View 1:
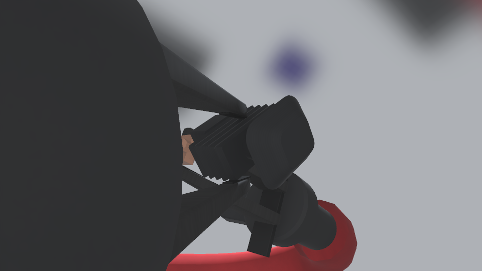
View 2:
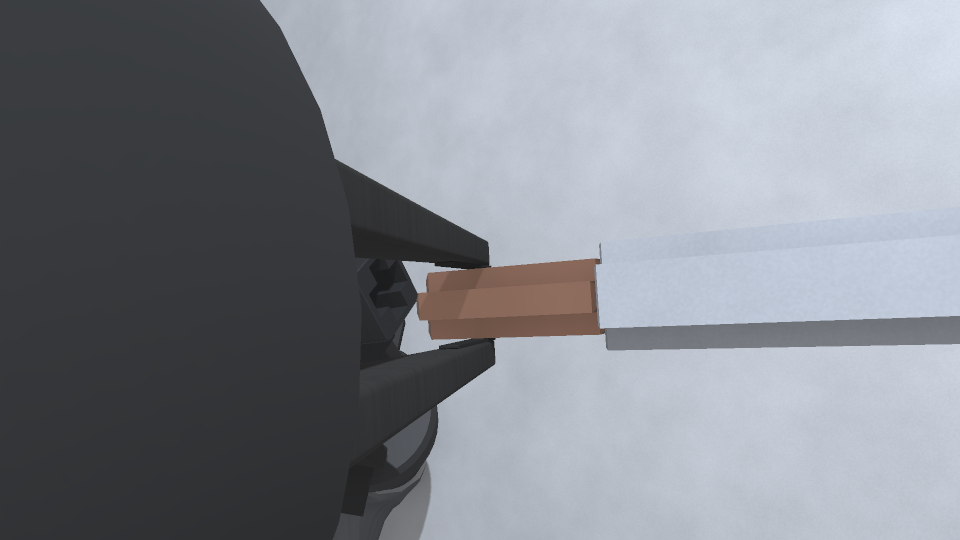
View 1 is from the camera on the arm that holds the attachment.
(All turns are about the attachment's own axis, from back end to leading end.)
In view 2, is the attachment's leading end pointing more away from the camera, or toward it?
toward

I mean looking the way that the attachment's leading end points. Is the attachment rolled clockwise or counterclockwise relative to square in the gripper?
counterclockwise

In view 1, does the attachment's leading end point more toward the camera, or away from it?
away

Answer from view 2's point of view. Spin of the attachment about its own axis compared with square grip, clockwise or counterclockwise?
clockwise

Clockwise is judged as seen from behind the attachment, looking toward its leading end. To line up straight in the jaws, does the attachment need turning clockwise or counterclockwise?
clockwise
